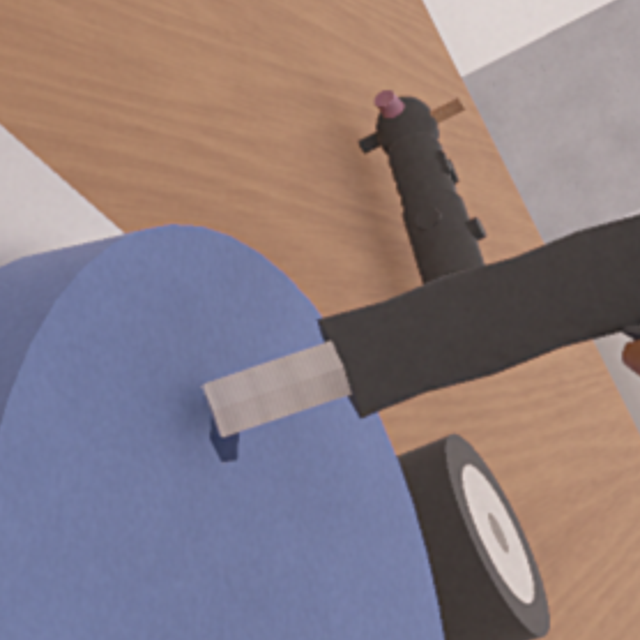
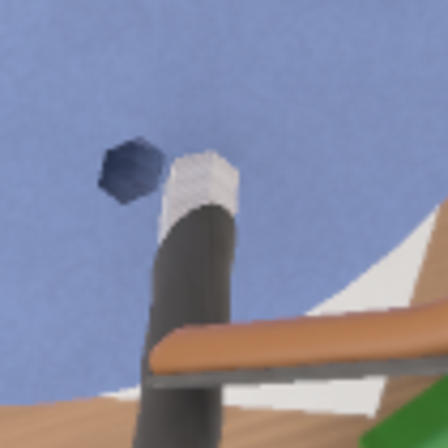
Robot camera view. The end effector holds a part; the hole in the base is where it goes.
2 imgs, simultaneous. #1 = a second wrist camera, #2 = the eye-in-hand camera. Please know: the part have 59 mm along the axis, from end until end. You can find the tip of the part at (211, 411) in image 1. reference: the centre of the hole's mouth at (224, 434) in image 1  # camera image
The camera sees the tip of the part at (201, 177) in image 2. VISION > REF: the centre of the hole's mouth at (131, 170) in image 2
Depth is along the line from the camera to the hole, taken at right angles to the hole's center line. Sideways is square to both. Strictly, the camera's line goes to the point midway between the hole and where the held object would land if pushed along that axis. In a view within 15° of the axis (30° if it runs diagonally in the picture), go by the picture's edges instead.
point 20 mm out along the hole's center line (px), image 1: (458, 403)
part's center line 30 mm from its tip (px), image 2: (177, 421)
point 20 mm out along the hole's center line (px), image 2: (265, 232)
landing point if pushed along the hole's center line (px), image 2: (192, 173)
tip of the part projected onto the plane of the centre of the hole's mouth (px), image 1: (195, 413)
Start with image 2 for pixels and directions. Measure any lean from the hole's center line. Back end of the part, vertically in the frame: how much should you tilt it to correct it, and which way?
30°, up
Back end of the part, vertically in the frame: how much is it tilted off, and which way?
30°, down
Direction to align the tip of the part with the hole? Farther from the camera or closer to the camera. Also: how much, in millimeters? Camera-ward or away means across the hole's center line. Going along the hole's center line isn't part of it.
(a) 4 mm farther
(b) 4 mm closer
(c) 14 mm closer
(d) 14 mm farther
b
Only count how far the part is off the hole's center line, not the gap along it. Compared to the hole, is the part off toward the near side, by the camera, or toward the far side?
Toward the far side, 4 mm.
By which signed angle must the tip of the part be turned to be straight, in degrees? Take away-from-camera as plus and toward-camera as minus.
-15°
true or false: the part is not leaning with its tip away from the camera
false
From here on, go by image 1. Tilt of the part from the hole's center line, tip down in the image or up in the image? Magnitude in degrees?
down, 11°
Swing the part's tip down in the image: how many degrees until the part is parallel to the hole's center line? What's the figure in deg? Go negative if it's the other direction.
-11
